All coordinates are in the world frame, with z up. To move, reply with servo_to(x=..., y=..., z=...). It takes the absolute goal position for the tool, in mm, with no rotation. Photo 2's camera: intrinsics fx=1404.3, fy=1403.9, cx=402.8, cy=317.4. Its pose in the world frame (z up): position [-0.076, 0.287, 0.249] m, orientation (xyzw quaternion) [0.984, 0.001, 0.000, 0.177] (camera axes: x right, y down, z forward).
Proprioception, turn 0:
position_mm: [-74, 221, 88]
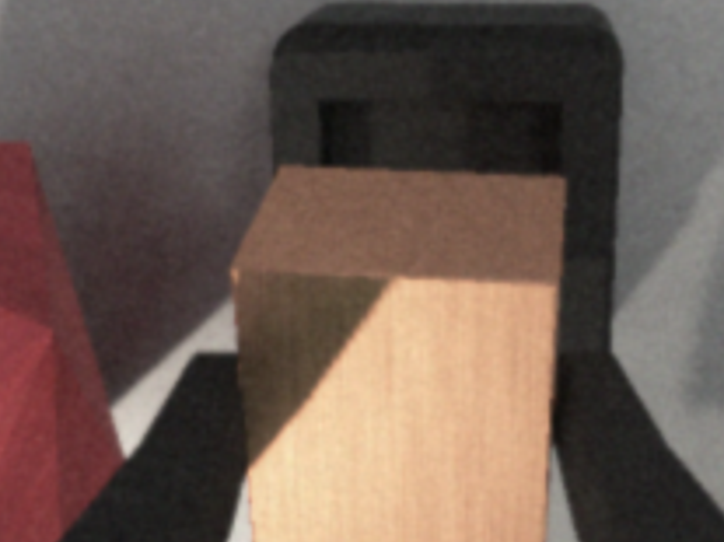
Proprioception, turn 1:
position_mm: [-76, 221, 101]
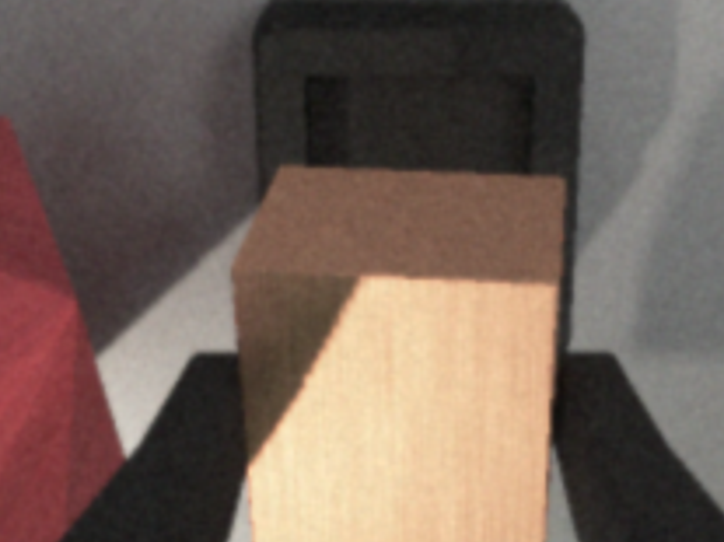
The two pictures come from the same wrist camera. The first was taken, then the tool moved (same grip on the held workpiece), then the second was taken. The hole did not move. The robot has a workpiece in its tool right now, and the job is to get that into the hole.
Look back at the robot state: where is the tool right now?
[-76, 221, 101]
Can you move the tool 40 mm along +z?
servo_to(x=-76, y=221, z=141)
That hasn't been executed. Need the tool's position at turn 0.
[-74, 221, 88]
